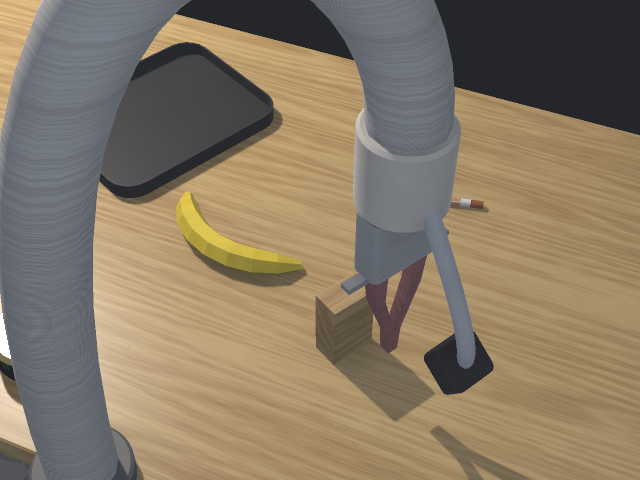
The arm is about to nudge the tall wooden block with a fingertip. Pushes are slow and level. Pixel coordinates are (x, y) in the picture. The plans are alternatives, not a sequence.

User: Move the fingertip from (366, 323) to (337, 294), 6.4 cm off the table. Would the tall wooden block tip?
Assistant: Yes

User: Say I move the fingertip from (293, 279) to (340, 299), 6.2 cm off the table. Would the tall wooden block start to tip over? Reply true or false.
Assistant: true

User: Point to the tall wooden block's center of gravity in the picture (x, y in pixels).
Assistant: (344, 319)
